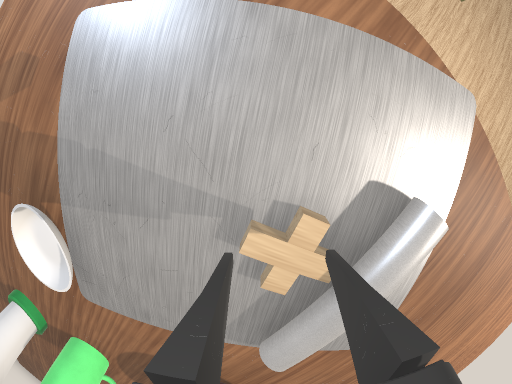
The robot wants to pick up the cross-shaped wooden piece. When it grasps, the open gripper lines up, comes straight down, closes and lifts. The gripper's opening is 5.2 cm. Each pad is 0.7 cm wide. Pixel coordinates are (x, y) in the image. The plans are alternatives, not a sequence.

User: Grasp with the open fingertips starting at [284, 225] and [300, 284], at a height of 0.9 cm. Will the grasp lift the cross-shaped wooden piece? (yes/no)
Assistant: yes

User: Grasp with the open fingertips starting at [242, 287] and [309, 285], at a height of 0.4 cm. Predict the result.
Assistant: It slips out as the fingers close.

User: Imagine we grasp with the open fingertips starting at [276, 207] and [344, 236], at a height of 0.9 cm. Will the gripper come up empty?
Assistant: No
